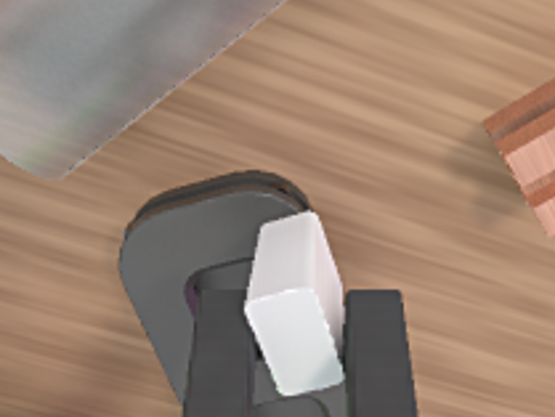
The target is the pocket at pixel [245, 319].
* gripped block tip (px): (302, 260)
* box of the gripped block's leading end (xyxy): [257, 208, 344, 308]
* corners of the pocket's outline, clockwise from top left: (186, 280), (266, 260), (300, 355), (226, 373)
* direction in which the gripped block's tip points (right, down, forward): [0.03, -0.47, 0.88]
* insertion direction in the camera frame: [0.00, -0.51, 0.86]
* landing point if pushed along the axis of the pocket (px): (302, 258)
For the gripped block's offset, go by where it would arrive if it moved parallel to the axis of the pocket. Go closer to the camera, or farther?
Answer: Farther.
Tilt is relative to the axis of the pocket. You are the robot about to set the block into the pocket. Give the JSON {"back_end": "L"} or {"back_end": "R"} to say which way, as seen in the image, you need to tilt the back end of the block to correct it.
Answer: {"back_end": "R"}
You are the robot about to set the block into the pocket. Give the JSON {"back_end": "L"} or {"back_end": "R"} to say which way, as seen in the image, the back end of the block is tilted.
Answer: {"back_end": "L"}
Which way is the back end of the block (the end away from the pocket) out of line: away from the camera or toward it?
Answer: Toward it
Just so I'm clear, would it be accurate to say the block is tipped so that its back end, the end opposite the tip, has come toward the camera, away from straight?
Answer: Yes
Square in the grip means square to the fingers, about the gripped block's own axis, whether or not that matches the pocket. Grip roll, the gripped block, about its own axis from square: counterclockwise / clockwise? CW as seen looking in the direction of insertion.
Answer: counterclockwise
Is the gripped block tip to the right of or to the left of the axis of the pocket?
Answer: right
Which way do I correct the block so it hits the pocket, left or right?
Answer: left
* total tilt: 3°
